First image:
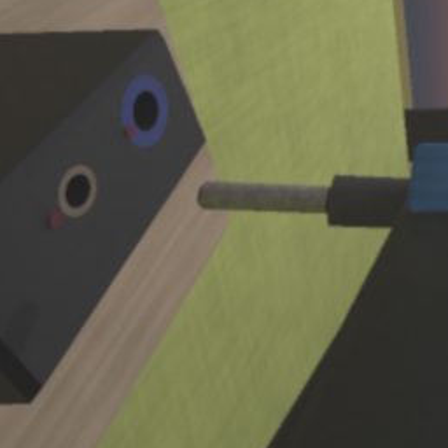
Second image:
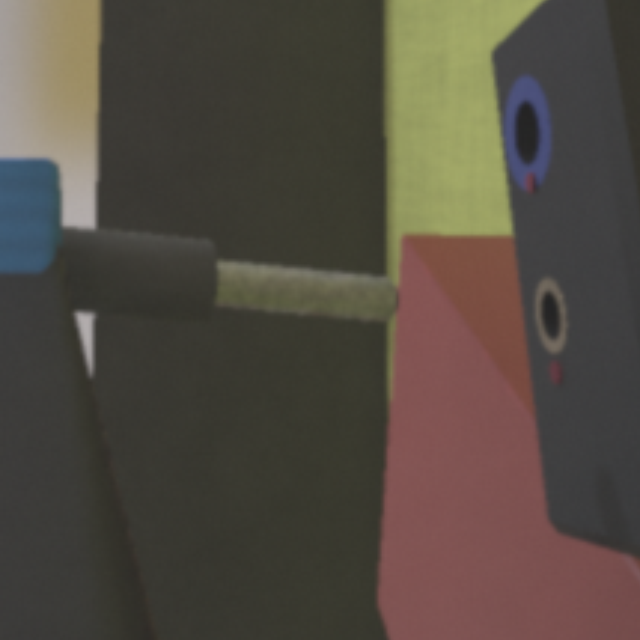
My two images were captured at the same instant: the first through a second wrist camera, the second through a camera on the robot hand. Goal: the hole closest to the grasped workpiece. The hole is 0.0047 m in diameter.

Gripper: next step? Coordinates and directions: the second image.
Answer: Swing the grasped workpiece's tail end 4° down in the image and 9° farther from the camera, pivoting on its leading end. Shift the grasped workpiece 1.1 mm down in the image and 2.3 mm farther from the camera. Then guide it straight in.

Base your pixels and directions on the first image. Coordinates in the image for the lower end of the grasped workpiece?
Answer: x=201, y=194

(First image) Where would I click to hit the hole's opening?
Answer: x=77, y=190

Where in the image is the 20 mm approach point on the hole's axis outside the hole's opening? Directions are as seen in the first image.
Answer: x=224, y=185

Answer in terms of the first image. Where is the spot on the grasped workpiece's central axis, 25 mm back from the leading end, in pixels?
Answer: x=381, y=202

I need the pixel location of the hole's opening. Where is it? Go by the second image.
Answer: x=551, y=315

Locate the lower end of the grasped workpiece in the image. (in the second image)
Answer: x=392, y=300

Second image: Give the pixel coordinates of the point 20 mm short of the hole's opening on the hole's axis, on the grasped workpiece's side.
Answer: x=341, y=310

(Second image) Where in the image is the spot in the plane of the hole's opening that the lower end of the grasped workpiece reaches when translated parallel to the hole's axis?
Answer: x=560, y=303

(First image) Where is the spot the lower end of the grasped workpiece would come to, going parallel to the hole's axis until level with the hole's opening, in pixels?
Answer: x=89, y=198

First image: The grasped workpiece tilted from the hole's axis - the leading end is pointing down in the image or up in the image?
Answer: up

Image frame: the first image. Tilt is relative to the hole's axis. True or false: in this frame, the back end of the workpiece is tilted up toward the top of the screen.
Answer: False
